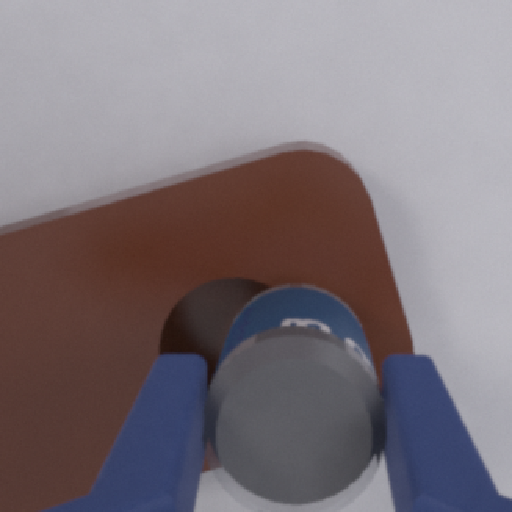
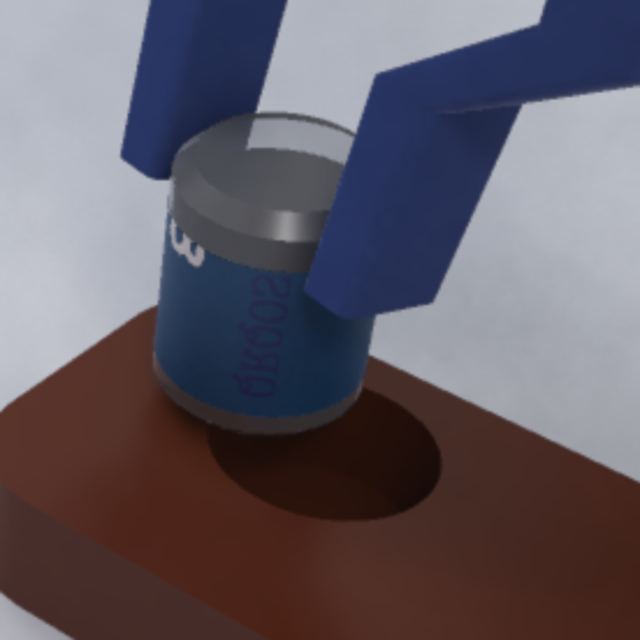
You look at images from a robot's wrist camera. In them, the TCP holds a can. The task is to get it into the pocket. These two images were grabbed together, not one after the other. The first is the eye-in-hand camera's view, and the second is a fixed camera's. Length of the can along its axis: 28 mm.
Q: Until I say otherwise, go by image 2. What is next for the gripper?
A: Tilt the can's back end 3 degrees farther from the camera, pivoting on its leading end. Shift the can 8.4 mm right and 5.9 mm closer to the camera. Then guide it straight in.
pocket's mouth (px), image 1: [234, 351]
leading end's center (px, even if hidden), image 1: [296, 350]
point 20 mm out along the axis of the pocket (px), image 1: [219, 415]
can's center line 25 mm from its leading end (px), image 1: [294, 424]
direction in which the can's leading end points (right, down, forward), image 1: [0.02, 0.01, 1.00]
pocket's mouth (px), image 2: [323, 445]
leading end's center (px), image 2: [255, 381]
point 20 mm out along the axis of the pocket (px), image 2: [358, 288]
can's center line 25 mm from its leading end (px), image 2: [283, 186]
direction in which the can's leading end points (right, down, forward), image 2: [-0.01, 0.77, 0.64]
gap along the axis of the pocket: 2.3 mm
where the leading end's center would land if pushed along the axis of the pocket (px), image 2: [252, 398]
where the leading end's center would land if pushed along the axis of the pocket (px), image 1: [296, 344]
